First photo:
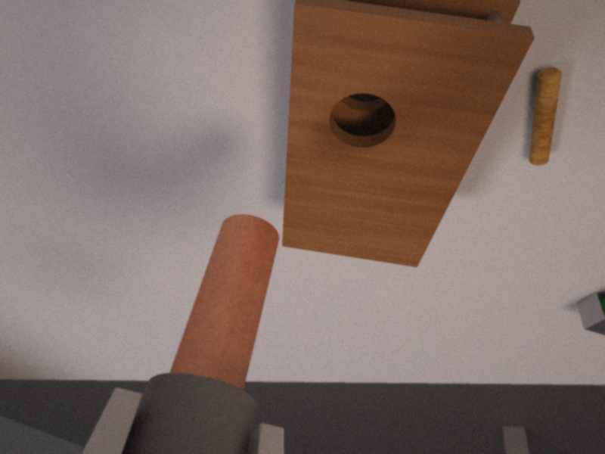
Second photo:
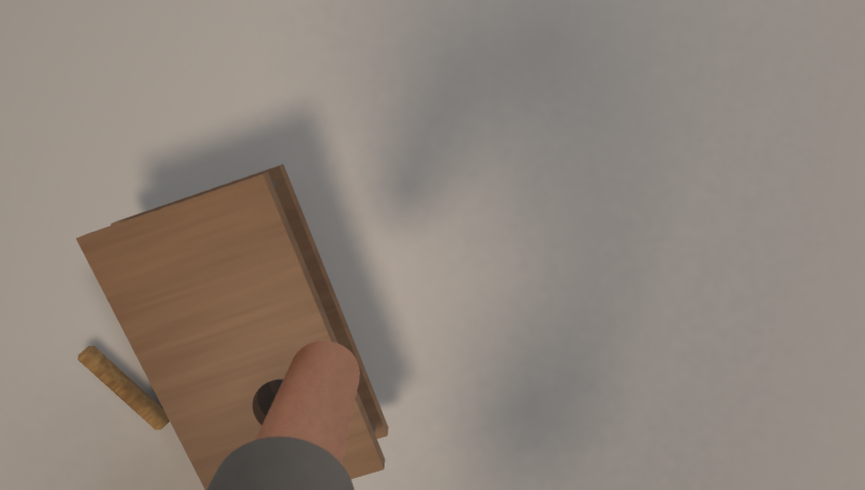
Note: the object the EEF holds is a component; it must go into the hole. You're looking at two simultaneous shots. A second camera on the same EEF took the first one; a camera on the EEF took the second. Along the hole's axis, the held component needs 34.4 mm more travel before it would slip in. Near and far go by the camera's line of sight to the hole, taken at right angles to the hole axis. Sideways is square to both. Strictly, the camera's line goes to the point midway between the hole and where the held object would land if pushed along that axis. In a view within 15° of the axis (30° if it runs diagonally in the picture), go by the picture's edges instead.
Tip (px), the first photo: (250, 233)
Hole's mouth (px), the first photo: (362, 122)
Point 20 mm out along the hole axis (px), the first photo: (358, 164)
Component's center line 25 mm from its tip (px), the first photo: (229, 303)
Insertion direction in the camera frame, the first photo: [0.14, -0.77, 0.62]
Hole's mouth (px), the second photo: (283, 407)
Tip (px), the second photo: (325, 372)
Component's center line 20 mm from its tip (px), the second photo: (312, 412)
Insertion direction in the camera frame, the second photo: [-0.01, -0.27, 0.96]
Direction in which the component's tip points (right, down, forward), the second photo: [-0.02, -0.27, 0.96]
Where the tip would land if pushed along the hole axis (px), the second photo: (342, 323)
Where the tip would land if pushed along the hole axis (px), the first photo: (270, 159)
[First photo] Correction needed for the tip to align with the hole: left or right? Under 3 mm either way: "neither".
Right
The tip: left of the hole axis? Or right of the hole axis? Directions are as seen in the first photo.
Left
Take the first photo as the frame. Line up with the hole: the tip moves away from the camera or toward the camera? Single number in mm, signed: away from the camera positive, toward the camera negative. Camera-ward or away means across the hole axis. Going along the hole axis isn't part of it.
-24.1
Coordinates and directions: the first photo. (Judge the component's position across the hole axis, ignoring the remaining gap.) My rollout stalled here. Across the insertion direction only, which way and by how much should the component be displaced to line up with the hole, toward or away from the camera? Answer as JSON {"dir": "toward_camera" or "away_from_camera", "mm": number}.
{"dir": "toward_camera", "mm": 24.1}
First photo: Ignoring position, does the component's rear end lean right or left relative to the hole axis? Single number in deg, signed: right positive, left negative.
-0.6
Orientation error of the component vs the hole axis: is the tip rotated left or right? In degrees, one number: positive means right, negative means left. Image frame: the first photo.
0.6
